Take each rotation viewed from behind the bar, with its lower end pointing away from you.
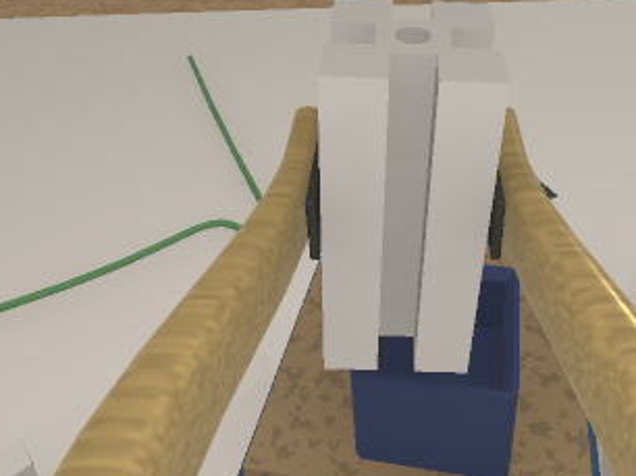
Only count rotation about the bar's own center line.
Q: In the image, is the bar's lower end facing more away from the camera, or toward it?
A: Away
